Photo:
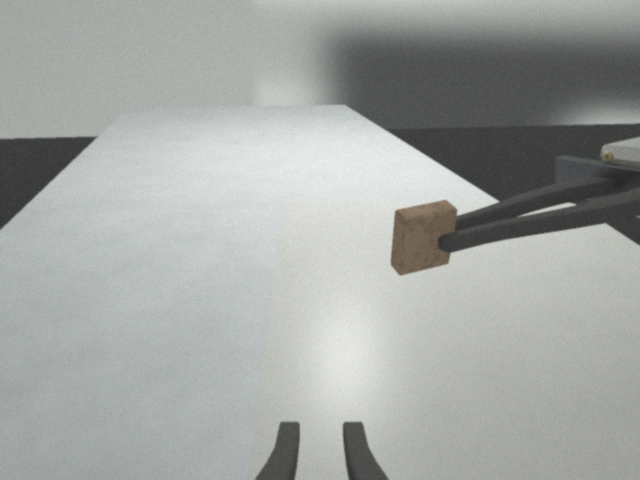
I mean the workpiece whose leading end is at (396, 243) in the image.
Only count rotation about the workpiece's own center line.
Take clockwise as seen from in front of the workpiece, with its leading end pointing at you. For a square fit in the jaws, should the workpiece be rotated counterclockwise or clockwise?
counterclockwise
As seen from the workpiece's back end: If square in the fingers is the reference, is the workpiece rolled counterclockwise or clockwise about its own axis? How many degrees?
counterclockwise, 16.8°
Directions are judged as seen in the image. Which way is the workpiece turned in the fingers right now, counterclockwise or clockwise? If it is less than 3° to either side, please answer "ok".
clockwise
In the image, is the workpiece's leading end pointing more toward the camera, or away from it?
toward
